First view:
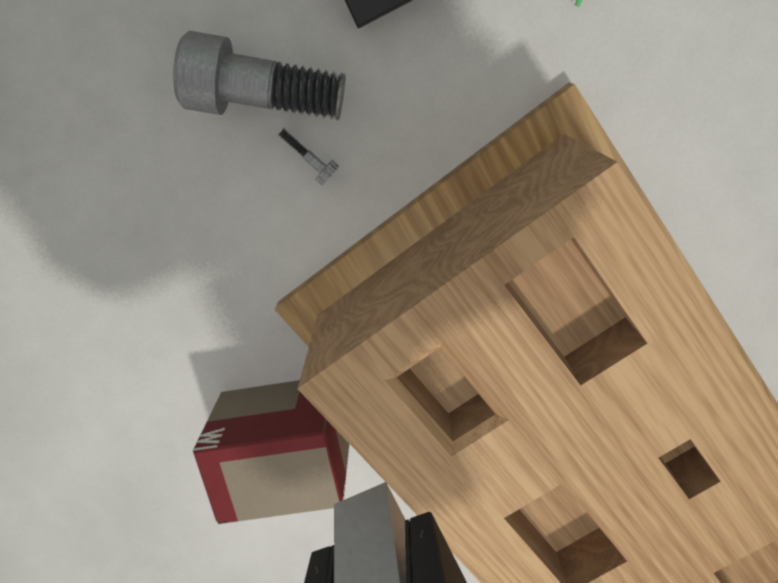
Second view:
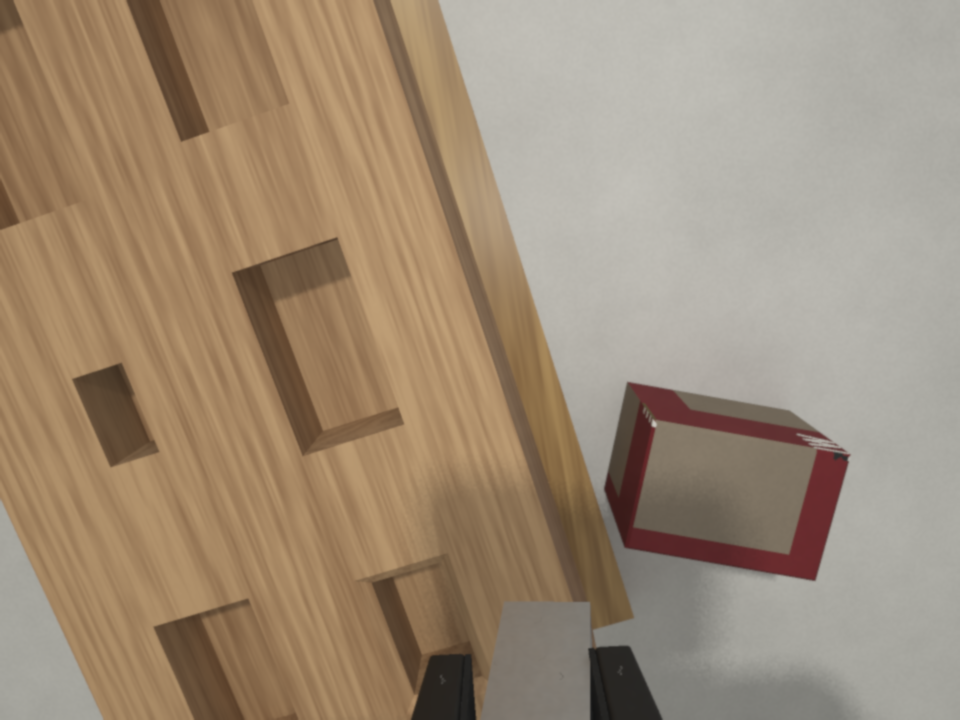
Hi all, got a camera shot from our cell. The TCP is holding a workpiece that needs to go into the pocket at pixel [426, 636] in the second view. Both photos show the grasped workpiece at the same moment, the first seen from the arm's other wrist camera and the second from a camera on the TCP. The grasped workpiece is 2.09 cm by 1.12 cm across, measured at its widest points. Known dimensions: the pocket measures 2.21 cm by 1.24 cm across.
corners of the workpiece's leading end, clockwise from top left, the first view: (340, 502), (383, 484), (419, 555), (379, 572)

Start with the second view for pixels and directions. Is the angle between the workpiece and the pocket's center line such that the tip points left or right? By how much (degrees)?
6° right

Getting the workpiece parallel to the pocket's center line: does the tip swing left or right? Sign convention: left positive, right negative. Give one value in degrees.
6

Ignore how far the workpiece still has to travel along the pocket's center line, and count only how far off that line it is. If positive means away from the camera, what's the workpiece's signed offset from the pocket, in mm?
-10.6 mm

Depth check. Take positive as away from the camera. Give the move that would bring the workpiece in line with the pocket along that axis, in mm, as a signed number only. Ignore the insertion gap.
+10.6
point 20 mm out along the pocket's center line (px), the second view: (412, 710)
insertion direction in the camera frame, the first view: [0.00, -0.36, 0.93]
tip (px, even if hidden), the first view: (381, 529)
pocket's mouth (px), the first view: (447, 400)
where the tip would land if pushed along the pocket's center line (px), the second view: (542, 583)

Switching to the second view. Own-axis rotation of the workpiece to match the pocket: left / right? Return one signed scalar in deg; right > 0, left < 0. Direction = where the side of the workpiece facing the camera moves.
-14

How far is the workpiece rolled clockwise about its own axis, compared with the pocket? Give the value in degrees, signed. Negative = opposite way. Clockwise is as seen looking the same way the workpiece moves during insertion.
14

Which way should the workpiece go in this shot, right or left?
It should go left.
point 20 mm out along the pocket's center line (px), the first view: (455, 451)
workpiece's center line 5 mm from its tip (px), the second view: (549, 691)
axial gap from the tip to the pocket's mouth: 24.4 mm
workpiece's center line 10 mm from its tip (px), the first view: (384, 563)
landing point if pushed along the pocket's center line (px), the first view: (382, 457)
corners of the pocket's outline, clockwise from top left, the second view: (369, 588), (440, 567), (482, 682), (413, 702)
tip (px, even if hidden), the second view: (551, 668)
